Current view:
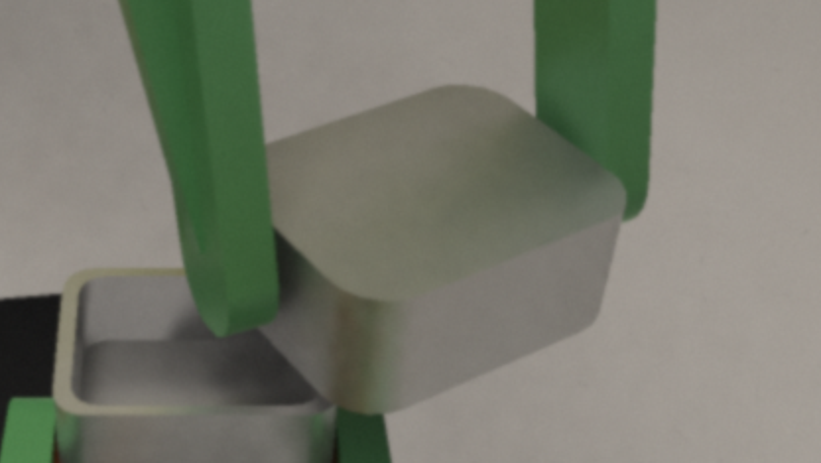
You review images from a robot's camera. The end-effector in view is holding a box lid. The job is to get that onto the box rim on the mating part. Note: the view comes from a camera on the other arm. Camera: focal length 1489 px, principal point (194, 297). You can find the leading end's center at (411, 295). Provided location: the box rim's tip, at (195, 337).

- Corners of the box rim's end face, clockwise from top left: (64, 268), (326, 268), (341, 415), (50, 415)
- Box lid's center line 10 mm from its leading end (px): (423, 208)
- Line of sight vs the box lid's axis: 50.7°
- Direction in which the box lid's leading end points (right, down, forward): [-0.01, 0.77, 0.64]
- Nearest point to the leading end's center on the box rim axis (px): (195, 323)
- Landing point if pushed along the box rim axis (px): (410, 309)
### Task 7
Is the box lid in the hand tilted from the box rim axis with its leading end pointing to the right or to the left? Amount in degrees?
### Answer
0.3° left
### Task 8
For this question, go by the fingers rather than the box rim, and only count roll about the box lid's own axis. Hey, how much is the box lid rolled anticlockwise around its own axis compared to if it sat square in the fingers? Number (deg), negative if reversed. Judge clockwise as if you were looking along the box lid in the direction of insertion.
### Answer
+9.1
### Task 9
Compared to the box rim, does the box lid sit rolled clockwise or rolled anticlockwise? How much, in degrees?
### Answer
30.6° anticlockwise
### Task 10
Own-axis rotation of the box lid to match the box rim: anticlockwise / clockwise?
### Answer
Clockwise
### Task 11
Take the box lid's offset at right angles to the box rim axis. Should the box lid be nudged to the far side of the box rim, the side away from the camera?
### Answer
No
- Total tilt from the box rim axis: 2.9°
